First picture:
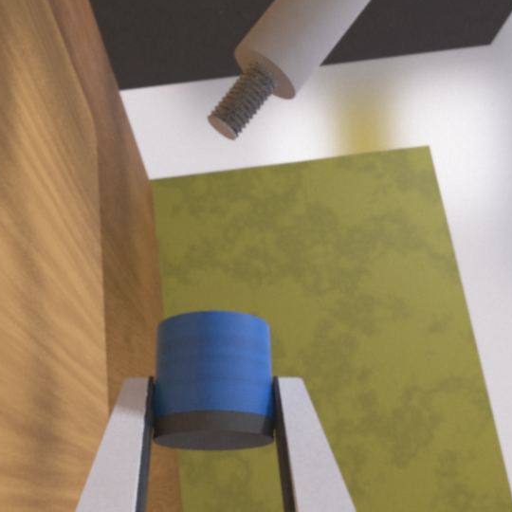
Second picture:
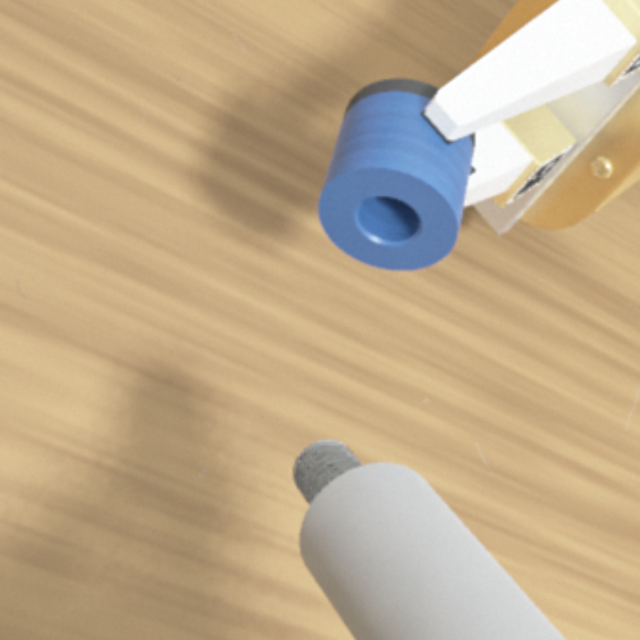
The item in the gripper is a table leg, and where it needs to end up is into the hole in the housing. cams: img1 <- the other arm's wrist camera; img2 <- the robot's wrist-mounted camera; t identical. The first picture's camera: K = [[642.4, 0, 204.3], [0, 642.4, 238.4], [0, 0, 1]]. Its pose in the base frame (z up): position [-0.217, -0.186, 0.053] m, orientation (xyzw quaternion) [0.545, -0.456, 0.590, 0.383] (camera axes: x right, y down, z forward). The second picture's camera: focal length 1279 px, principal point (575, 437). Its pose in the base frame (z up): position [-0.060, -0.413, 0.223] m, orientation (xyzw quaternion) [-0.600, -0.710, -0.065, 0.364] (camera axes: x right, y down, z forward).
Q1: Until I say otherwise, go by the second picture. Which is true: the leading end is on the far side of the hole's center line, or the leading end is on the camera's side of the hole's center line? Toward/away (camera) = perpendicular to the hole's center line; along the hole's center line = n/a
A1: camera's side

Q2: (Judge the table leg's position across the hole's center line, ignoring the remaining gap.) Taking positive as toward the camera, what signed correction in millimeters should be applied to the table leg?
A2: -2.8 mm

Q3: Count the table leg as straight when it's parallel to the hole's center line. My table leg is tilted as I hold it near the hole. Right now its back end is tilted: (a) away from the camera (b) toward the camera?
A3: b

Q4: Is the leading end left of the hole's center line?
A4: yes

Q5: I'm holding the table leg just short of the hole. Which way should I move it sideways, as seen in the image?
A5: Right.

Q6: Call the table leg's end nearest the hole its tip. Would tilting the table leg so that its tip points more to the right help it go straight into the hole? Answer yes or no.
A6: yes

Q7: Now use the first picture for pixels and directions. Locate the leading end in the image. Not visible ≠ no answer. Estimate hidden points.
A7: (220, 129)

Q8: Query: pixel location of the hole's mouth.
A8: (212, 330)

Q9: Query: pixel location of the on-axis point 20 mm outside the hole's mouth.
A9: (212, 249)

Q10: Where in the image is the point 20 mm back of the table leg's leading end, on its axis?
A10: (266, 71)

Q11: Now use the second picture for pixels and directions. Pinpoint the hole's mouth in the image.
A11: (388, 221)

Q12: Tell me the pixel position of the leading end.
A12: (322, 467)

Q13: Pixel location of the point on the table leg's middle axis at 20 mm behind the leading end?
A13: (371, 530)

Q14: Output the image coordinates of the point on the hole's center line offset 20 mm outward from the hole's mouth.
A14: (367, 304)

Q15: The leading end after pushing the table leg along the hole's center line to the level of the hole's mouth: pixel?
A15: (386, 209)

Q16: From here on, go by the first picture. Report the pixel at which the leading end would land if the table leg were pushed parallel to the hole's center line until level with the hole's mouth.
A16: (223, 332)
